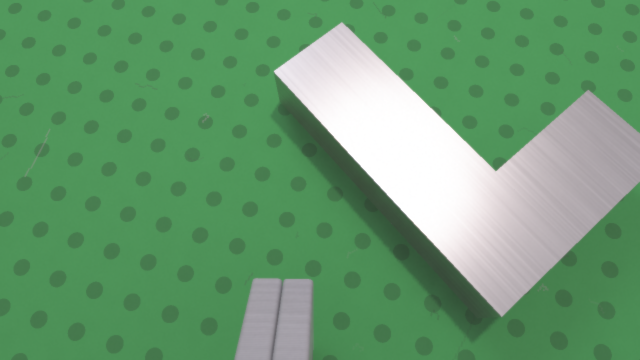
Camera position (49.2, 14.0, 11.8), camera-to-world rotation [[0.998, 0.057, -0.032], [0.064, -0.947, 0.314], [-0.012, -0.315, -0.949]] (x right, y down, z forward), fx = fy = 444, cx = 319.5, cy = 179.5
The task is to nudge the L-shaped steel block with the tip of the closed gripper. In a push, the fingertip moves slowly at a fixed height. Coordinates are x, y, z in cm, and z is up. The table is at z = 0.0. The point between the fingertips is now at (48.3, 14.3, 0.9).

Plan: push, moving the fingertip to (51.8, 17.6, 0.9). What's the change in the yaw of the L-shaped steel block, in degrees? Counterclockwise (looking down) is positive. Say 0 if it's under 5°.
0

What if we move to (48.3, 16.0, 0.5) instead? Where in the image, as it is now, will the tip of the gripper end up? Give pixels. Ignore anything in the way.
(291, 242)
